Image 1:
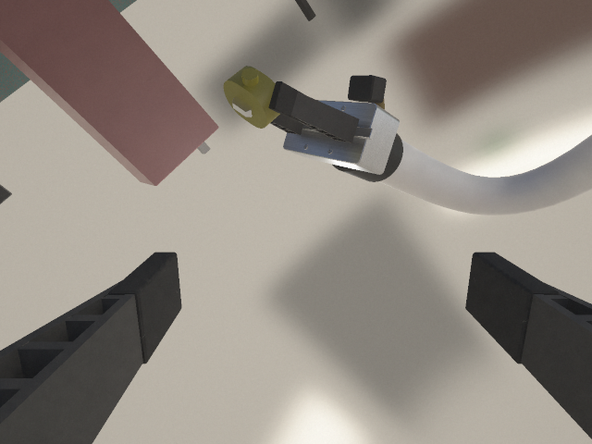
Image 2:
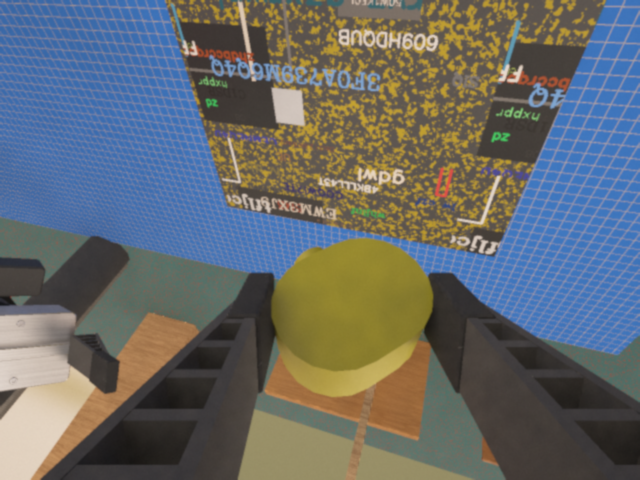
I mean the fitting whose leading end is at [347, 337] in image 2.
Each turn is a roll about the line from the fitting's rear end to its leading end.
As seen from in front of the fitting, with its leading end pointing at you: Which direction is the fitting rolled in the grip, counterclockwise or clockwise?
clockwise
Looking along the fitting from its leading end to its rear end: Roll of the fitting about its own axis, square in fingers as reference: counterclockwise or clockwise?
clockwise
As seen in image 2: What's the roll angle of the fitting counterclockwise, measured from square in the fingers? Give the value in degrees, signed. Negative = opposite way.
32
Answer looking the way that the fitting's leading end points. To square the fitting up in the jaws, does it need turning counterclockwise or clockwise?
clockwise
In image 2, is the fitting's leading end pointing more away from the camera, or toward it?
away
